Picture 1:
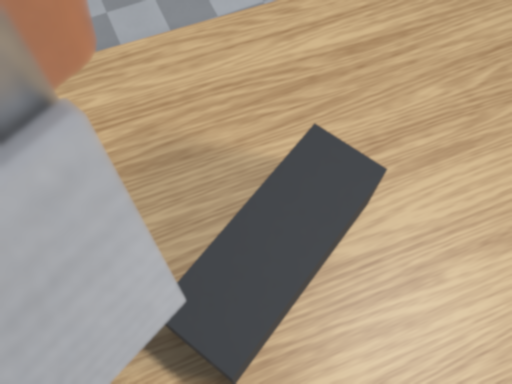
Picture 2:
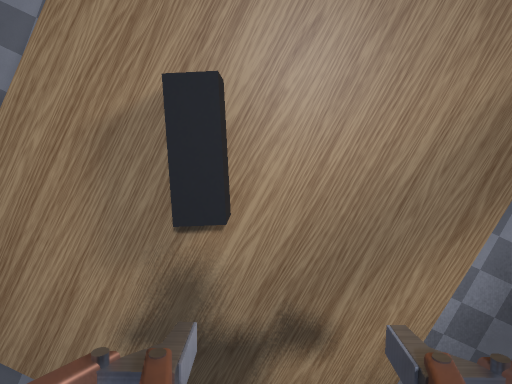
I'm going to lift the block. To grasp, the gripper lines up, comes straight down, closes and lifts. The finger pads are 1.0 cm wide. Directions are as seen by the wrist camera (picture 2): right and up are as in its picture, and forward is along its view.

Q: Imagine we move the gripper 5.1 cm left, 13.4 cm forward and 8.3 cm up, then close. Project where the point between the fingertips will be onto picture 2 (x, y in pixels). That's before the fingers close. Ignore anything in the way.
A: (198, 139)

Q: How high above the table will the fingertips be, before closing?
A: 3.1 cm

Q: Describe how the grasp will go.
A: It's held firmly, and lifts cleanly.

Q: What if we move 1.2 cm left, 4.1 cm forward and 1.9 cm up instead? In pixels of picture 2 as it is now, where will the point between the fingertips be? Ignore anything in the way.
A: (254, 257)
